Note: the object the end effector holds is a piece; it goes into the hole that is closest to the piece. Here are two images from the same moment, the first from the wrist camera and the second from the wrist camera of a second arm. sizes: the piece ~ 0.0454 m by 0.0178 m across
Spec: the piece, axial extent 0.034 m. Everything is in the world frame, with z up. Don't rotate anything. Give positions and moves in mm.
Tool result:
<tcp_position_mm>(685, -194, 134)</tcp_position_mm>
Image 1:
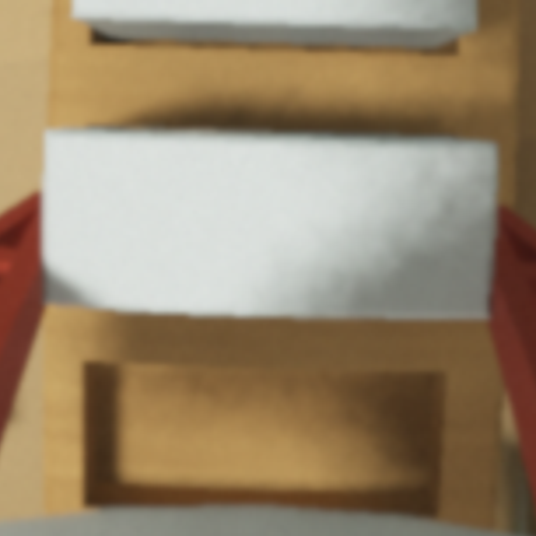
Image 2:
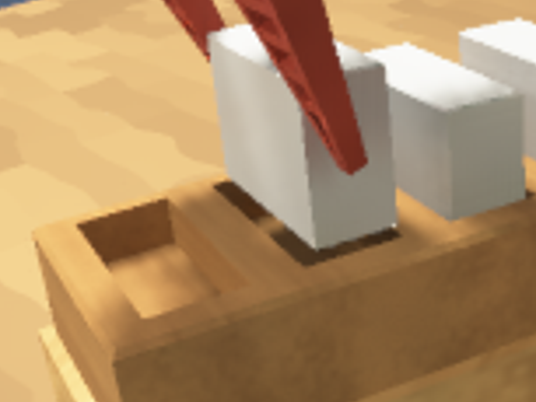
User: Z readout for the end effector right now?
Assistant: 134
